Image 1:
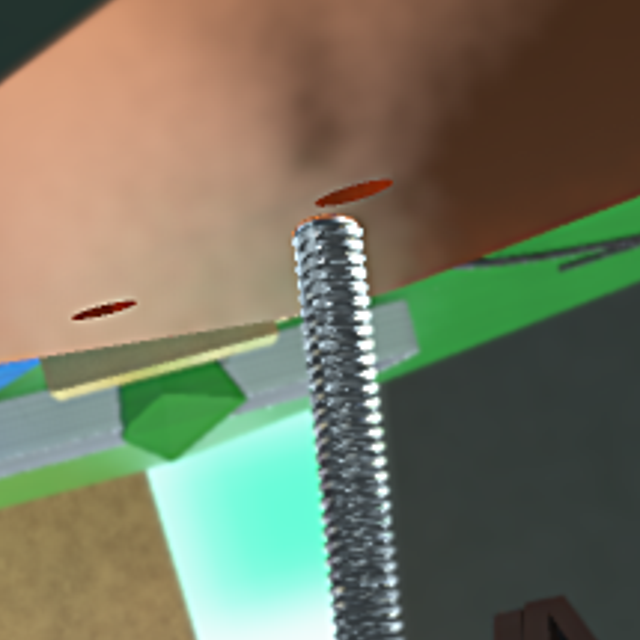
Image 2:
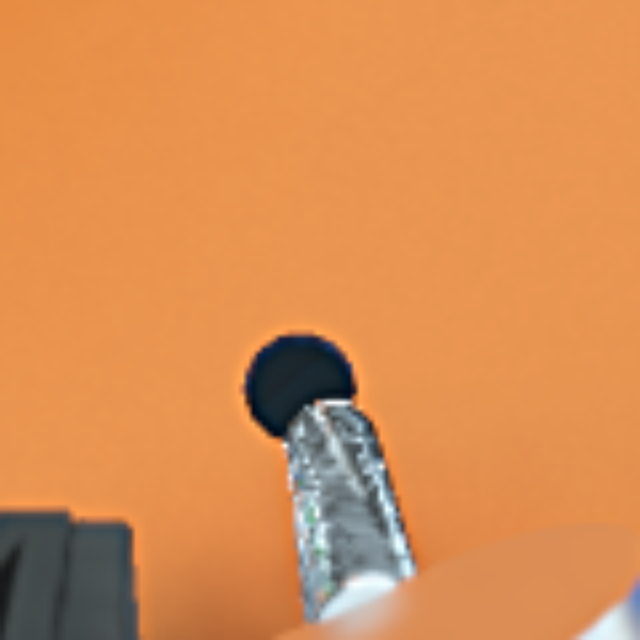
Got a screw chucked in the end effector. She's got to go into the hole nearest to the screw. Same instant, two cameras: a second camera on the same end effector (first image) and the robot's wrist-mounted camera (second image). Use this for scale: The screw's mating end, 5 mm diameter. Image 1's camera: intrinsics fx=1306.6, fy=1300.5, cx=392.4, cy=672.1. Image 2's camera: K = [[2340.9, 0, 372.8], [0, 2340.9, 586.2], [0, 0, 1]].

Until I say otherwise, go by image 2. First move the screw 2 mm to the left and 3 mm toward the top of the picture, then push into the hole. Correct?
Not yet. Swing the screw's tail end 3° to the left and 20° toward the top of the picture, pivoting on its tip. Then make that move, and push it straight in.

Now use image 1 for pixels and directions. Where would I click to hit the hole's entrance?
(353, 193)

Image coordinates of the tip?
(326, 229)

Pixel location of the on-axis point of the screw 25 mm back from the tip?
(360, 566)

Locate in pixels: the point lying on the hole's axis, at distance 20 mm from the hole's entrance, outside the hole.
(424, 458)

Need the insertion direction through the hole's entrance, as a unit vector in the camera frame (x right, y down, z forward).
[-0.26, -0.95, -0.17]

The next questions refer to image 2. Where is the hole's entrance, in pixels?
(300, 388)

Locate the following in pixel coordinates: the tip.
(332, 444)

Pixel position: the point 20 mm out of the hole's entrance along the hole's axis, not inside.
(289, 328)

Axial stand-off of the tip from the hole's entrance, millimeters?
2 mm

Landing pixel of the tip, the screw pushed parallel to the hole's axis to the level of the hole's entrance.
(332, 449)

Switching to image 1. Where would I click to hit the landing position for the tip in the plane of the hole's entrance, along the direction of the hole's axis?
(318, 196)

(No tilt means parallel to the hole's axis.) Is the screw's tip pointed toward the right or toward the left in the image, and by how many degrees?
Toward the right, 9°
